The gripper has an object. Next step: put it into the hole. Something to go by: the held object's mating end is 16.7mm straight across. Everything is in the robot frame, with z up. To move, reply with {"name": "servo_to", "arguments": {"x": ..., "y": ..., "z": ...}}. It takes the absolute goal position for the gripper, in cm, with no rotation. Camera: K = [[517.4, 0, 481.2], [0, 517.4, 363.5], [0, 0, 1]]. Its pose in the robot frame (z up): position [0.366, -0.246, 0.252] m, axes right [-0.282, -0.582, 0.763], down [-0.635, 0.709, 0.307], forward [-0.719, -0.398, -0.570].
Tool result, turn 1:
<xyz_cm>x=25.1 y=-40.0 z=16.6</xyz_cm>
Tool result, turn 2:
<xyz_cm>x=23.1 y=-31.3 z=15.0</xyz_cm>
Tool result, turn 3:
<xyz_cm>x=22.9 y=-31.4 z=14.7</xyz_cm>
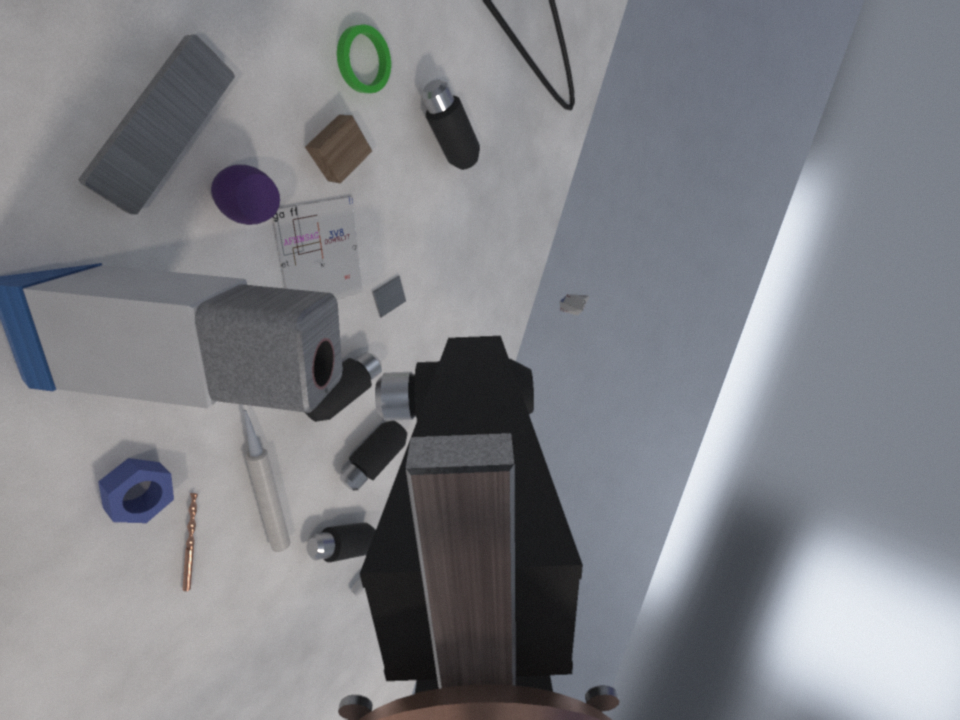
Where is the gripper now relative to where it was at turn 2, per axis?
x=-0.2 y=-0.1 z=-0.3

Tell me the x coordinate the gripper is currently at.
22.9 cm

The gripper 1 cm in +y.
{"name": "servo_to", "arguments": {"x": 22.9, "y": -30.4, "z": 14.7}}

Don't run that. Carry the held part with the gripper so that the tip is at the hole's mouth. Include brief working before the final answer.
Now at x=22.9 y=-31.4 z=14.7
Move by x=0.3 y=0.0 z=-3.0
x: 22.9 + 0.3 = 23.2
y: -31.4 + 0.0 = -31.4
z: 14.7 - 3.0 = 11.7
Answer: {"name": "servo_to", "arguments": {"x": 23.2, "y": -31.4, "z": 11.7}}
